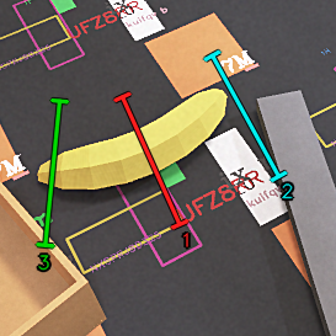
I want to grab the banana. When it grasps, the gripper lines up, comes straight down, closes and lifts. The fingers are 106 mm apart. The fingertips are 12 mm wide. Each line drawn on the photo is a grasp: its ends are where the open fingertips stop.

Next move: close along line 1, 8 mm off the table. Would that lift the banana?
Yes
